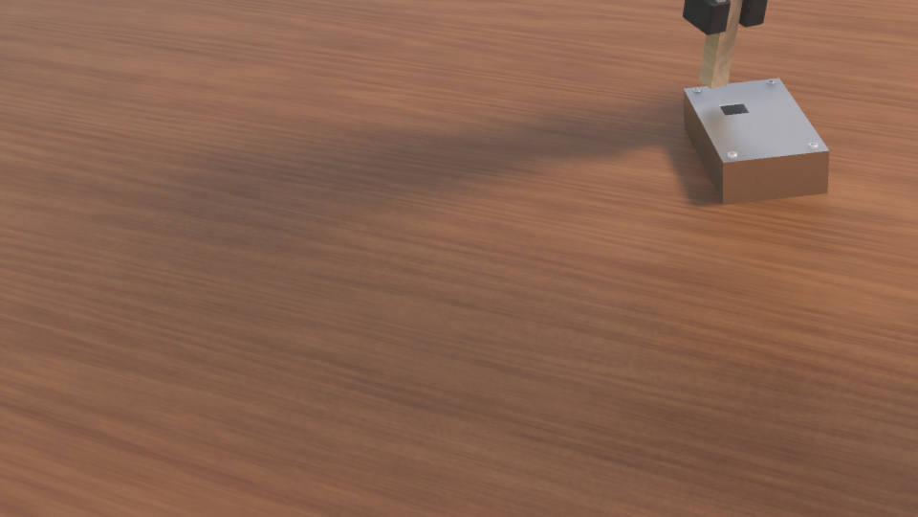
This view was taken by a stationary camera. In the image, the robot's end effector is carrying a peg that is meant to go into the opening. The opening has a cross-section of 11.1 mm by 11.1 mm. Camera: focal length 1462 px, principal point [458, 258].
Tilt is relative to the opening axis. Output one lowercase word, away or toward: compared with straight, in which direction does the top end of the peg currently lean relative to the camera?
toward

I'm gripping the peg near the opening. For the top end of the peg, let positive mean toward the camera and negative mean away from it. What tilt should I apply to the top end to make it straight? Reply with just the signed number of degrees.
-4

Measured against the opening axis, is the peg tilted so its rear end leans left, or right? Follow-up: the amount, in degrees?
Right, 9°

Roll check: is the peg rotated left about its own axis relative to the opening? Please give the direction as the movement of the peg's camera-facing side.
No

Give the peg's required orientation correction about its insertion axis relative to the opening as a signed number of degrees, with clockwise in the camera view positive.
23°

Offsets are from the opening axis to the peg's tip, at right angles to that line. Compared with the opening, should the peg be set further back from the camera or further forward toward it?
Further forward

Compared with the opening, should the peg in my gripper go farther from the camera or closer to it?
It should go closer to the camera.

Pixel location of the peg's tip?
[712, 83]

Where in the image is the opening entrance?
[734, 108]

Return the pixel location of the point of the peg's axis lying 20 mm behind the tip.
[719, 45]

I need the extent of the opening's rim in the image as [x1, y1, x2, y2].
[719, 102, 749, 115]

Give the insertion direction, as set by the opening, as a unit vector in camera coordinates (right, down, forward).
[0.09, 0.86, 0.50]

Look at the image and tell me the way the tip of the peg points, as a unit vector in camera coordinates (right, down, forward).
[-0.05, 0.81, 0.58]

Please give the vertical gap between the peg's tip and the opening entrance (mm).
8 mm

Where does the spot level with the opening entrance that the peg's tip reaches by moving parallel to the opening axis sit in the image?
[713, 98]
